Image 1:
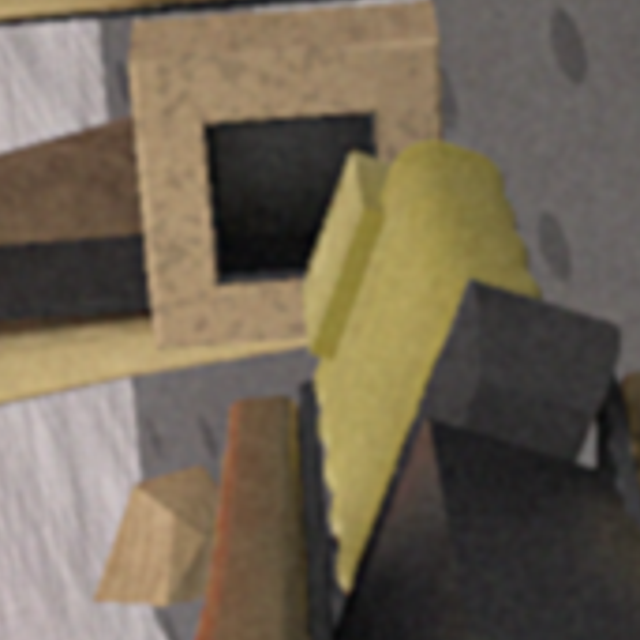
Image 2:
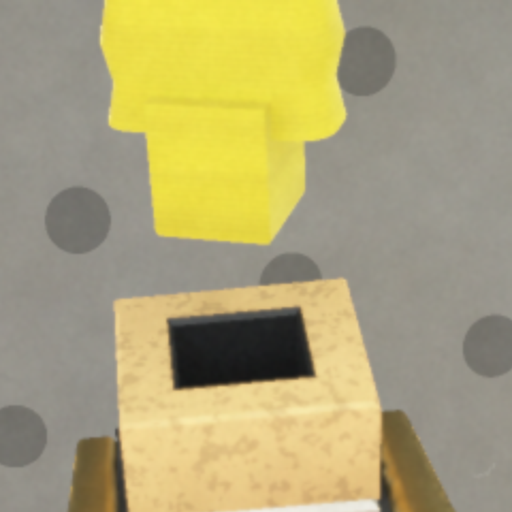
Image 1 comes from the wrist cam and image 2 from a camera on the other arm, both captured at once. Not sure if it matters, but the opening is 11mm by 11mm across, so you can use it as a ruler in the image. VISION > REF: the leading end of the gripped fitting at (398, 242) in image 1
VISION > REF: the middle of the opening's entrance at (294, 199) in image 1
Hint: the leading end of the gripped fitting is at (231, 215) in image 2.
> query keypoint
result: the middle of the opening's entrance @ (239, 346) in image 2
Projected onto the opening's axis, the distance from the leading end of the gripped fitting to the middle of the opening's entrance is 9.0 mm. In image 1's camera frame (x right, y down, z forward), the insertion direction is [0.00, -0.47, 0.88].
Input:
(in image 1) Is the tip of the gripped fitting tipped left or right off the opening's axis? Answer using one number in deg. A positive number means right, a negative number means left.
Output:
-2

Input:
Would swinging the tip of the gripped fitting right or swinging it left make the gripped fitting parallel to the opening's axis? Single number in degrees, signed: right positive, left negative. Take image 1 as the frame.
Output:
+2

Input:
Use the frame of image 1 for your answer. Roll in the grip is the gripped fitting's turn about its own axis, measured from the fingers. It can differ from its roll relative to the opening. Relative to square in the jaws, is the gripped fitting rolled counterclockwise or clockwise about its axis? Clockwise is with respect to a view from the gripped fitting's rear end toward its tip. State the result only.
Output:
Clockwise

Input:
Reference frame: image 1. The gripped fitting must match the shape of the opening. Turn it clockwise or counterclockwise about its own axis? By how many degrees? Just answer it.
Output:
Counterclockwise, 23 deg

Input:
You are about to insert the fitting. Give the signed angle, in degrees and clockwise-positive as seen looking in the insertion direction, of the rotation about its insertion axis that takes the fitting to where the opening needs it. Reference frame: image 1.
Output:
-23°
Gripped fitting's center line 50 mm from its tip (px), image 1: (470, 571)
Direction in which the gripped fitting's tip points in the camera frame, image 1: [-0.03, -0.46, 0.89]
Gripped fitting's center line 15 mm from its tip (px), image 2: (221, 43)
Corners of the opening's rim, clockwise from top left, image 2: (172, 320), (295, 309), (309, 374), (179, 386)
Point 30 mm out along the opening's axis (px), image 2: (220, 3)
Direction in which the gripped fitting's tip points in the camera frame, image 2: [0.10, 0.79, 0.60]
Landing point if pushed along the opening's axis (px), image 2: (236, 307)
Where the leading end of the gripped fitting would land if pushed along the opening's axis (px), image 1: (392, 197)
